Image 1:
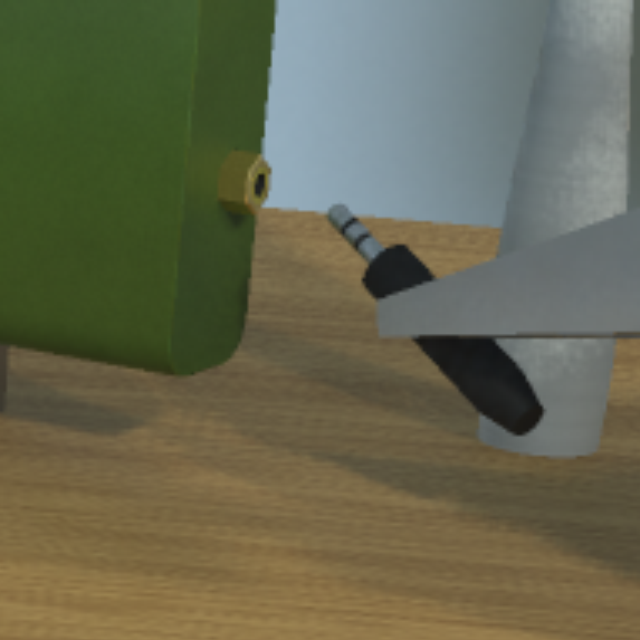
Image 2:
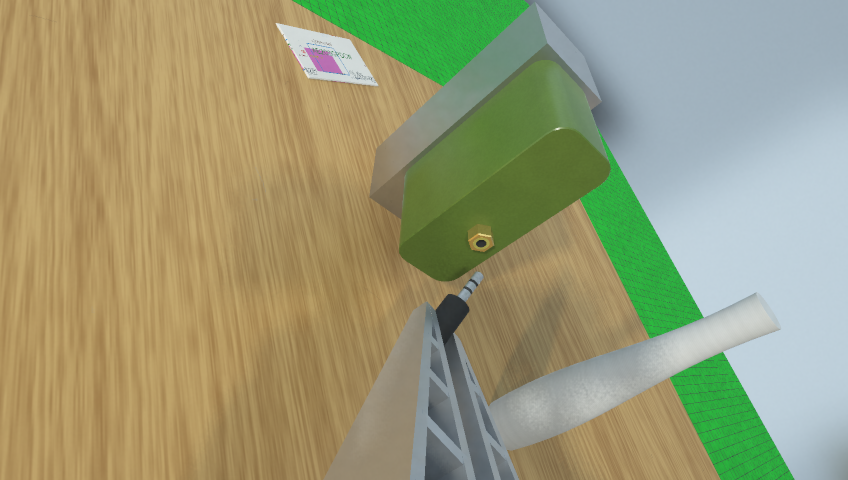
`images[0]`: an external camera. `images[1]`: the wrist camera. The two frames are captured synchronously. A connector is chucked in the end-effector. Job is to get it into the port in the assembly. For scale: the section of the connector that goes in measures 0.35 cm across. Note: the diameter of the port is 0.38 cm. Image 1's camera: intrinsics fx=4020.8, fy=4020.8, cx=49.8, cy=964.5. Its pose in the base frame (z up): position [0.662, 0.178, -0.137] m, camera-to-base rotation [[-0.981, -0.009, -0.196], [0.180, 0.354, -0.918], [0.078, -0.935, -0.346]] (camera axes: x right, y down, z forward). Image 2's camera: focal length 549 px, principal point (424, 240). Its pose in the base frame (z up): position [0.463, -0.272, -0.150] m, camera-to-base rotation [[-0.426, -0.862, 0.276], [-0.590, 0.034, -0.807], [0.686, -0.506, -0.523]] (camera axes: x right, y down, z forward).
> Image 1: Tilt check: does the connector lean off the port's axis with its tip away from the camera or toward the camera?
Away
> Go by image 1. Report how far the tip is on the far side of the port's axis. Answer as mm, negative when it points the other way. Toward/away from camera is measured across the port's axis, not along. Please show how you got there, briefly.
Image 1: tip at (333, 210), port at (259, 185)
Image 2: tip at (480, 274), port at (481, 243)
Let g be the gap along the axis, d the offset away from image 1's camera, and s the offset downward in image 1
s ≈ 2.0 mm
In image 1 it looks 12.1 mm out along the axis: 0.92 g + 0.4 d = 12.1
In image 2 it looks -1.1 mm across the axis (right is positive): 0.5 d - 0.87 s = -1.1
Solving: g = 12.6 mm, d = 1.3 mm
Answer: +1.3
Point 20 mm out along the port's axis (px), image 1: (376, 203)
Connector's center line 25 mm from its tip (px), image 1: (428, 312)
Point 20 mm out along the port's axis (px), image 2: (484, 286)
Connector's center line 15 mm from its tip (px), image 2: (456, 305)
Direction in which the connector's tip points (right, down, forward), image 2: [0.57, -0.66, 0.49]
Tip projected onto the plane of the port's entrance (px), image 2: (478, 247)
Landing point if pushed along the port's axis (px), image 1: (260, 198)
